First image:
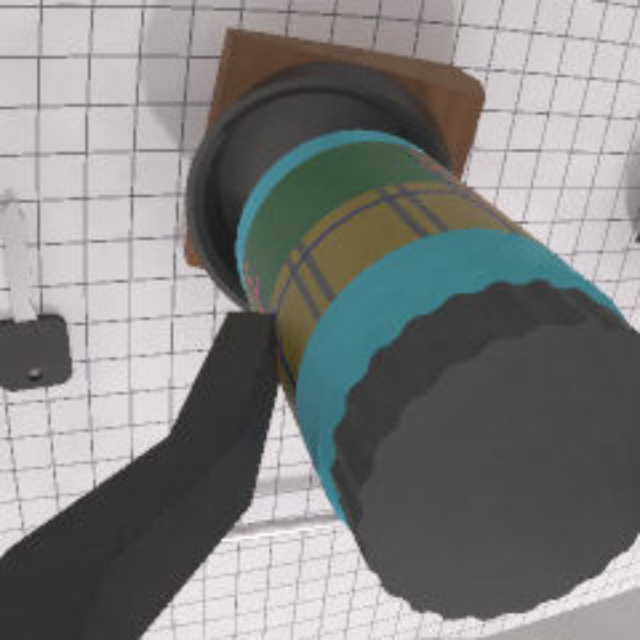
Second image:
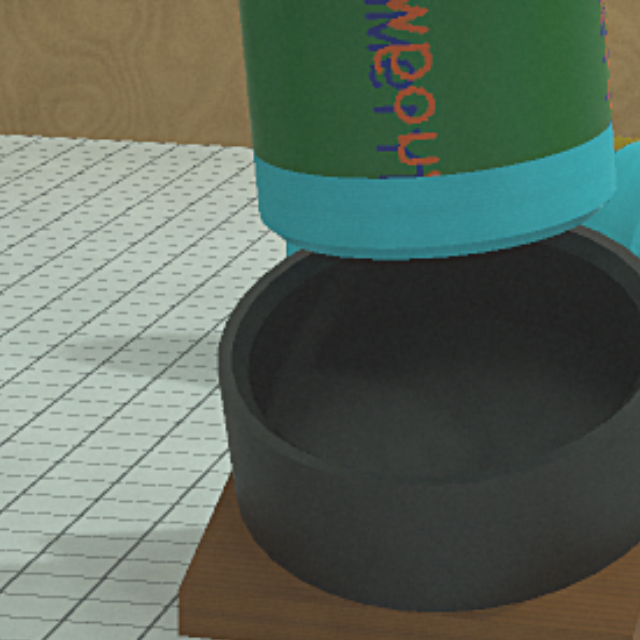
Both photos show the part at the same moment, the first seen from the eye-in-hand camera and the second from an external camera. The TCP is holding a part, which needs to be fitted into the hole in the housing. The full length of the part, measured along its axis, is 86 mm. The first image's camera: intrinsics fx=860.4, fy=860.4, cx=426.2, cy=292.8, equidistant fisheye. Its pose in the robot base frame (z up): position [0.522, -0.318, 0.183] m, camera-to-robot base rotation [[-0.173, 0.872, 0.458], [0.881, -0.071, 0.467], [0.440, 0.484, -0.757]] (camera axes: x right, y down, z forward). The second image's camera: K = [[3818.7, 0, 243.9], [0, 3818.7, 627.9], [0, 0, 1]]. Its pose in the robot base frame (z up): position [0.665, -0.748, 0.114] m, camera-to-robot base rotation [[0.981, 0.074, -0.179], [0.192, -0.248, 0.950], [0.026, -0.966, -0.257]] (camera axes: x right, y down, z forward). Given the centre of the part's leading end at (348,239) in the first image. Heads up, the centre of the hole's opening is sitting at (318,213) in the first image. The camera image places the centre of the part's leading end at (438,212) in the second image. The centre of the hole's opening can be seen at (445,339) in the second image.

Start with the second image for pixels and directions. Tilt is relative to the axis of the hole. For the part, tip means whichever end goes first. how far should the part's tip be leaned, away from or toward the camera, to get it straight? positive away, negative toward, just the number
+20°

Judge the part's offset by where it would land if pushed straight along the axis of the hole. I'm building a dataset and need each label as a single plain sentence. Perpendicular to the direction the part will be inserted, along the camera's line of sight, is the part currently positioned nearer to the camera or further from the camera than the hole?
It is positioned further from the camera.

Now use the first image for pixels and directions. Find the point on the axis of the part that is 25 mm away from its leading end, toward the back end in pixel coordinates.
(384,288)

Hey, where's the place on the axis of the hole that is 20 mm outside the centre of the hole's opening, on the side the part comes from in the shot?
(306,246)

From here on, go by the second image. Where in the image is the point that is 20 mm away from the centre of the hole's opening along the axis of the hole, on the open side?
(433,216)

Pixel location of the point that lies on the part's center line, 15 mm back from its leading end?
(429,102)

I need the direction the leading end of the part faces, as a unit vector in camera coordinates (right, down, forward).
[0.10, 0.93, 0.36]

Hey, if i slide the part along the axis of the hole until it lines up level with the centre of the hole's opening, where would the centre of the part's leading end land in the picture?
(447,303)

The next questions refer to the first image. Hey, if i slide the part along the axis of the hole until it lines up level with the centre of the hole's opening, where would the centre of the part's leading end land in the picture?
(354,215)

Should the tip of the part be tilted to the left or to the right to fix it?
The tip should be tilted to the right.
